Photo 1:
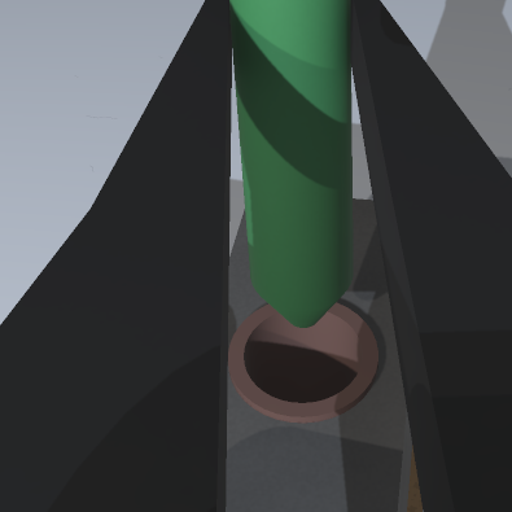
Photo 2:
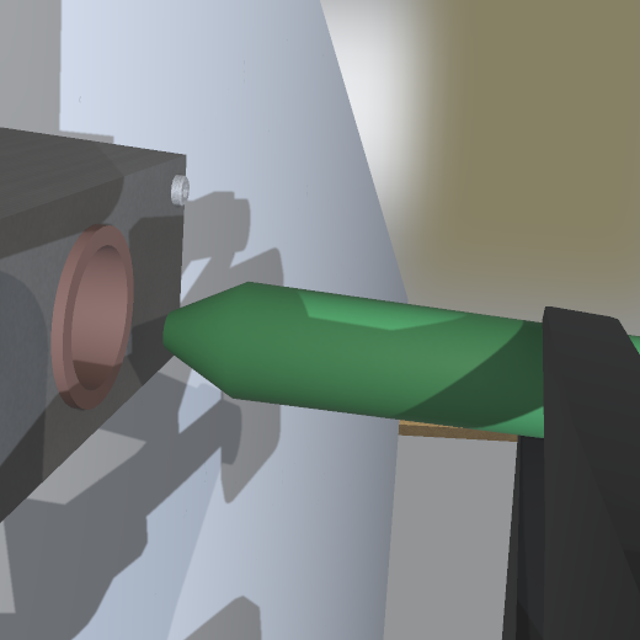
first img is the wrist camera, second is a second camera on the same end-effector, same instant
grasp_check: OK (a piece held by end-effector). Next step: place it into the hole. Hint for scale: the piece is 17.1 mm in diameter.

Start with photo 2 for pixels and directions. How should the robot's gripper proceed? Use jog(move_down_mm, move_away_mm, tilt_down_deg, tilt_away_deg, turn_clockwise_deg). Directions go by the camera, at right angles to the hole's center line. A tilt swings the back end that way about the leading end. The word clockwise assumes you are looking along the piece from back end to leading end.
jog(-0.5, -0.1, 0, 0, 0)
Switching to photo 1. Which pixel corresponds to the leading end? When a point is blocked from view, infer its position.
[303, 315]
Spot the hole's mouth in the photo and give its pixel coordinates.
[302, 353]
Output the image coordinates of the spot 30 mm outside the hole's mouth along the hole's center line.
[295, 223]
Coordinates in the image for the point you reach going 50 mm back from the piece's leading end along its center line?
[292, 71]
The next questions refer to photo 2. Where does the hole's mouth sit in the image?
[101, 317]
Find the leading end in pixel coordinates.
[169, 330]
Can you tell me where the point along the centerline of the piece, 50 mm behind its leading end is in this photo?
[514, 376]
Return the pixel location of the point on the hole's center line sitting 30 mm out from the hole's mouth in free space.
[314, 345]
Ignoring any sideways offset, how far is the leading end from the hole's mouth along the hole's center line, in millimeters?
9.4 mm
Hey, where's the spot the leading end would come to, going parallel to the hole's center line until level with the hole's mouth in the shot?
[101, 321]
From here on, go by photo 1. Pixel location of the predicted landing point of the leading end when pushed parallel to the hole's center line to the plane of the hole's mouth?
[305, 353]
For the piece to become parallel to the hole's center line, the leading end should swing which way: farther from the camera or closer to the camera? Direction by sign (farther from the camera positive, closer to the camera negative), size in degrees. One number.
0
